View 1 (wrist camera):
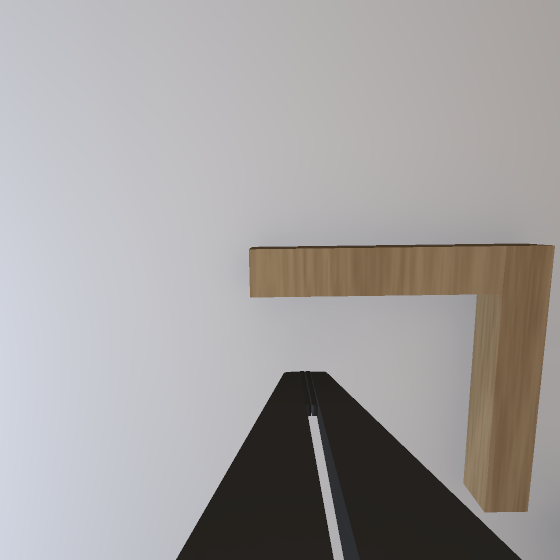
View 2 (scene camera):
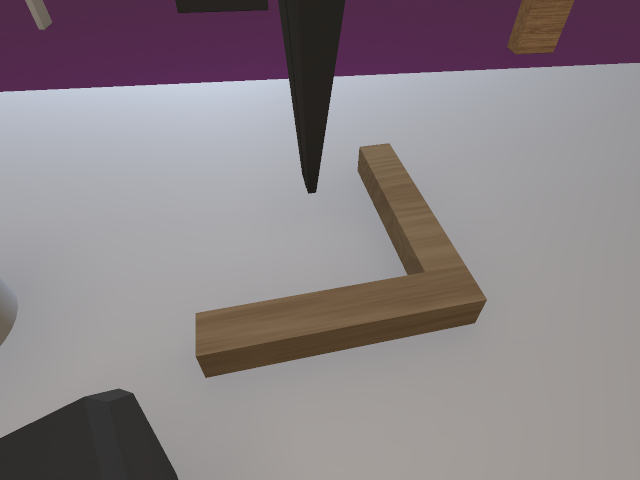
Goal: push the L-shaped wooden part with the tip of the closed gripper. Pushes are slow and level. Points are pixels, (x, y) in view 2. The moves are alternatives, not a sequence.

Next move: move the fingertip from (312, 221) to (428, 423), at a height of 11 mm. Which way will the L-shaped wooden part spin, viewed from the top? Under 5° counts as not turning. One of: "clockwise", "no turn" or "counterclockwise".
counterclockwise

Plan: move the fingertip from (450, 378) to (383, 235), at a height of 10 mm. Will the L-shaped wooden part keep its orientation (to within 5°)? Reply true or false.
false

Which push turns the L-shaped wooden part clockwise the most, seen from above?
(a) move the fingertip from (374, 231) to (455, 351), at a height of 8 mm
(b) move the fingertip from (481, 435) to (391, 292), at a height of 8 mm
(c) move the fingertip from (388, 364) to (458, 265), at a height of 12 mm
(a)

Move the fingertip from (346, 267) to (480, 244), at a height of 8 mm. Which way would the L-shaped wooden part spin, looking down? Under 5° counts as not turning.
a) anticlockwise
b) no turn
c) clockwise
b

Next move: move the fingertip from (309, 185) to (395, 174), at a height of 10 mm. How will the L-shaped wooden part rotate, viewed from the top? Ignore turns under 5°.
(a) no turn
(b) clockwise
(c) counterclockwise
b

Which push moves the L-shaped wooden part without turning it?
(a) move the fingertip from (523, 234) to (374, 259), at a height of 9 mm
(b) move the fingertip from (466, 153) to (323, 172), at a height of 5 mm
(a)

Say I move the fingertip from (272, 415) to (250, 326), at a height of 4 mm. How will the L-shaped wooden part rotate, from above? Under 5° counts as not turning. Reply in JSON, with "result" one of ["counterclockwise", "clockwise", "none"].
{"result": "clockwise"}

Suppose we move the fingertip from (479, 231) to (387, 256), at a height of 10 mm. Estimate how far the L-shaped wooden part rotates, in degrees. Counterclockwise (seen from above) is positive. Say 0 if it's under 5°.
0

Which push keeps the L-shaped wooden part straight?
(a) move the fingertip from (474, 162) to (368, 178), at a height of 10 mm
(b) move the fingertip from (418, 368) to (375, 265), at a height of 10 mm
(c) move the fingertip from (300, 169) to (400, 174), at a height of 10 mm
(b)

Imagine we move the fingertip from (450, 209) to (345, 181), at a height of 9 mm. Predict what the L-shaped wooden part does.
It slides, and turns counterclockwise by about 25° (seen from above).
